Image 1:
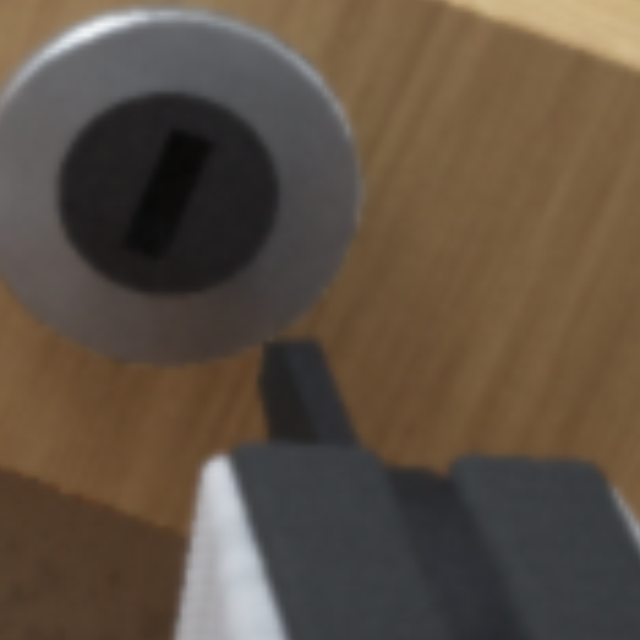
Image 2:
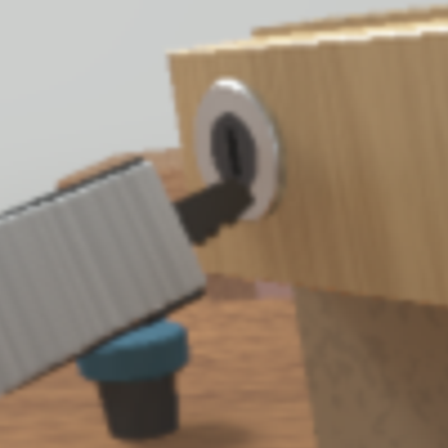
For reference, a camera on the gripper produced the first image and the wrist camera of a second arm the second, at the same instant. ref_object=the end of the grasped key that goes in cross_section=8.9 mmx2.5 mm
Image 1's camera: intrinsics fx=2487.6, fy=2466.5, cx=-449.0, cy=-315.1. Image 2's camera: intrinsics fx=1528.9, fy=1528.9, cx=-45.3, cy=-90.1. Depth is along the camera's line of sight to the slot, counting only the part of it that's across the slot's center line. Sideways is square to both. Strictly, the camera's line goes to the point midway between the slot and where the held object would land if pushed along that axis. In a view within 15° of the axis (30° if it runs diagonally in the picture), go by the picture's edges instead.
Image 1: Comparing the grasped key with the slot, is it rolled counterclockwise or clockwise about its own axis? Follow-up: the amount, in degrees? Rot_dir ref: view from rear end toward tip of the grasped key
Counterclockwise, 16 degrees
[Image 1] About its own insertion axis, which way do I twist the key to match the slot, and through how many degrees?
Clockwise, through 16 degrees.
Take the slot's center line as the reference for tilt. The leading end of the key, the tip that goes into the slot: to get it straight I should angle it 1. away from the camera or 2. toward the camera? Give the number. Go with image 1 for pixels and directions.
1
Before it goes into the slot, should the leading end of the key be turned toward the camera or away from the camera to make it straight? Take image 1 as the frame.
away
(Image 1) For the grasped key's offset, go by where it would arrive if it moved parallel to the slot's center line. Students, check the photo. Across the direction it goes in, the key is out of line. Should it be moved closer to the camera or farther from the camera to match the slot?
Closer
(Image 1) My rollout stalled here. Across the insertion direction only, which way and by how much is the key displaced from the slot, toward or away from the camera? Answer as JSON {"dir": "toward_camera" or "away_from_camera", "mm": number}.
{"dir": "away_from_camera", "mm": 12}
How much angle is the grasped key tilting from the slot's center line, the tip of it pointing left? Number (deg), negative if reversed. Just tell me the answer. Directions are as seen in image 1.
0
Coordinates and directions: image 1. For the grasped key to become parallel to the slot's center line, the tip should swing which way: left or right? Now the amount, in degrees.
0 degrees
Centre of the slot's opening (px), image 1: (167,194)
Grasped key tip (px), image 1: (278,366)
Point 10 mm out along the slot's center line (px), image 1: (186,255)
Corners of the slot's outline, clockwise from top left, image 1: (171,126), (214,141), (162,262), (120,246)
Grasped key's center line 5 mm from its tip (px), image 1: (296,414)
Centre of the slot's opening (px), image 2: (233,152)
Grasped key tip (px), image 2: (248,196)
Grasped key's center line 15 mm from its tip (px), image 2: (187,223)
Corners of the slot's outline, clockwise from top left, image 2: (224,126), (234,126), (242,177), (232,177)
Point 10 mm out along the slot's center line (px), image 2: (189,160)
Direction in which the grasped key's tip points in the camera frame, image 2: [0.81, -0.22, 0.55]
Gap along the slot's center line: 5 mm
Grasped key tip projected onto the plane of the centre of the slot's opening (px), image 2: (271,191)
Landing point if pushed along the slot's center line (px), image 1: (265,332)
